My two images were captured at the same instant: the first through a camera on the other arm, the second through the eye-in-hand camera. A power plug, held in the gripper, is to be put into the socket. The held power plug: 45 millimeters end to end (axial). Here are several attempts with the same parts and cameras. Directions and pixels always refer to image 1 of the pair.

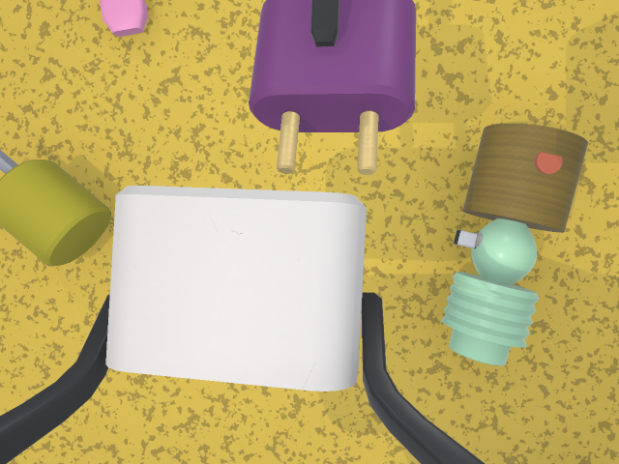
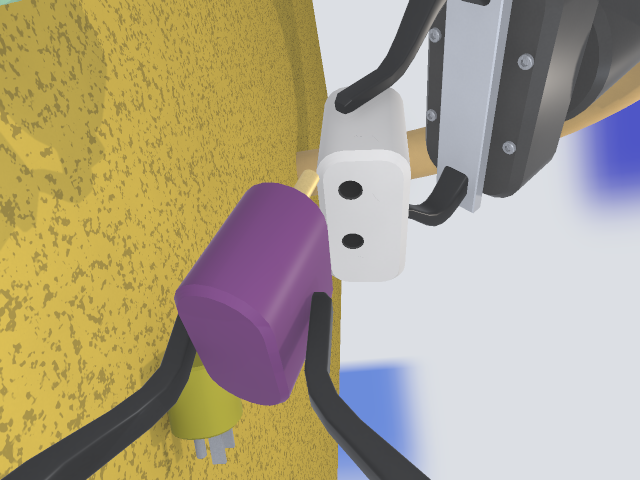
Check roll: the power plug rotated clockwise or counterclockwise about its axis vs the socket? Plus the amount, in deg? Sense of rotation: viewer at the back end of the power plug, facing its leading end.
1 deg clockwise
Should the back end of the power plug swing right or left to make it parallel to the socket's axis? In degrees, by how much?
2 deg left
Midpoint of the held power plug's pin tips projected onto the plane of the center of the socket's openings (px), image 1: (323, 202)
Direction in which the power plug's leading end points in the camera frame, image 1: [-0.08, 0.95, -0.29]

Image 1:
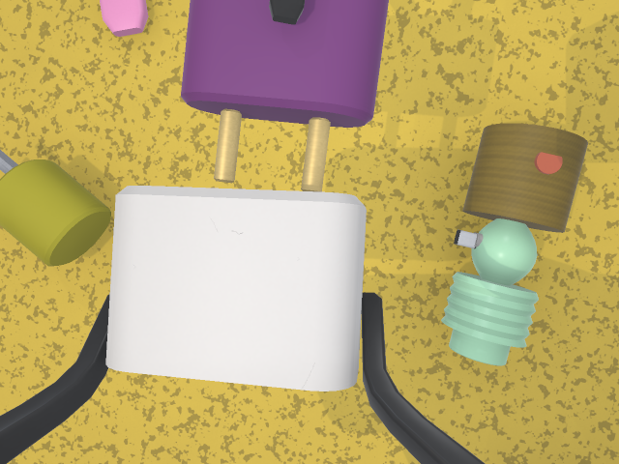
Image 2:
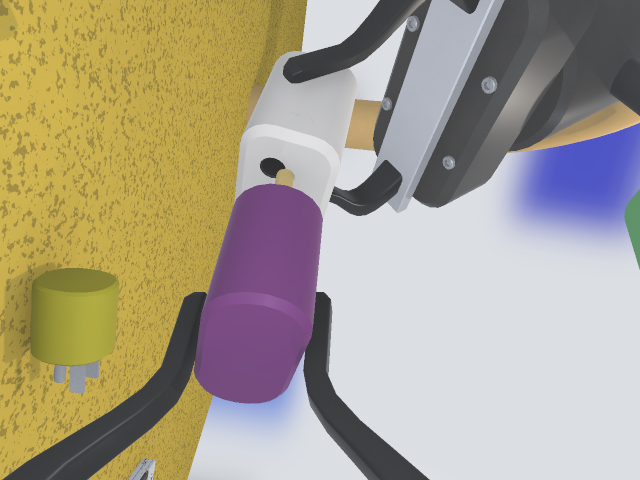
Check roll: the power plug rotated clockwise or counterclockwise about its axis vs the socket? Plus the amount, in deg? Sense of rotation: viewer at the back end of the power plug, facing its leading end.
2 deg clockwise
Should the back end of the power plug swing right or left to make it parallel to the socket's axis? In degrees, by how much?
4 deg left
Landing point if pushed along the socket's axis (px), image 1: (266, 195)
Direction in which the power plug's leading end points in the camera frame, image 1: [-0.12, 0.99, 0.08]

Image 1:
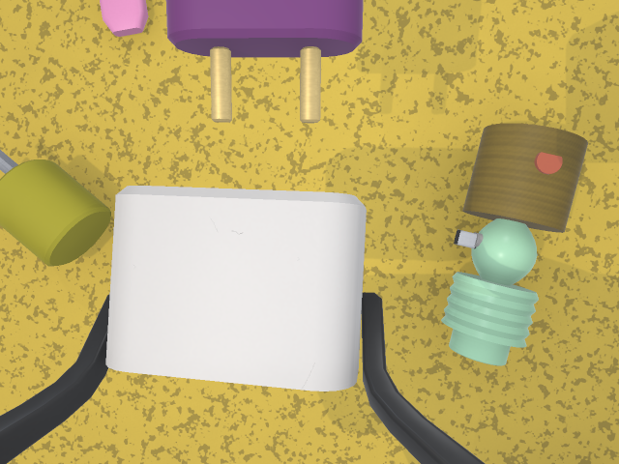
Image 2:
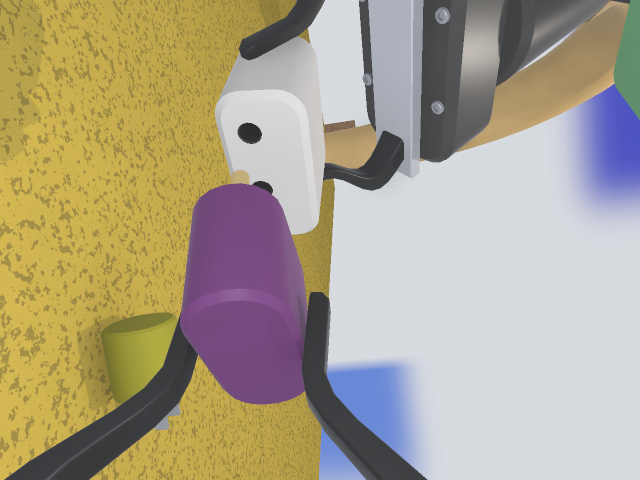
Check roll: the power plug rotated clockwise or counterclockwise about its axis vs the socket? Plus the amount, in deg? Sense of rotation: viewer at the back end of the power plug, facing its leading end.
6 deg counterclockwise
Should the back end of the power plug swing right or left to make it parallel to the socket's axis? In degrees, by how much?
3 deg right
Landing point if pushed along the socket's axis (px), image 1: (261, 196)
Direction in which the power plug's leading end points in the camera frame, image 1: [-0.01, 0.99, 0.16]

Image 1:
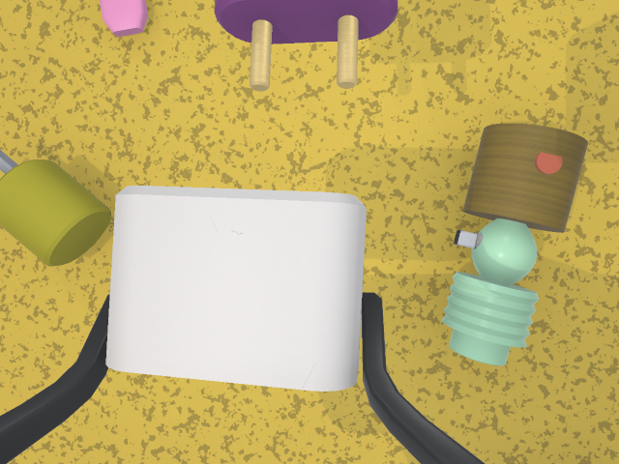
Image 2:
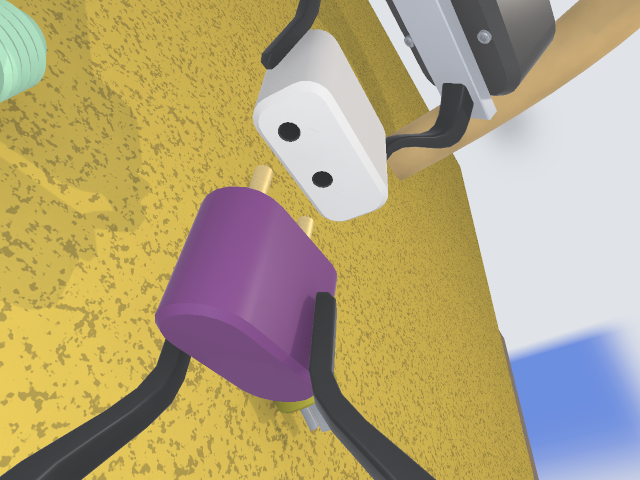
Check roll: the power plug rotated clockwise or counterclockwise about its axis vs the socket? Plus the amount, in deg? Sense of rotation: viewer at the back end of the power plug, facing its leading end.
0 deg
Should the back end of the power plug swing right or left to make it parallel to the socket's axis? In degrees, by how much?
1 deg right
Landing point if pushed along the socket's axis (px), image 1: (296, 197)
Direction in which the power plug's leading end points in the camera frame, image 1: [-0.03, 0.99, -0.13]
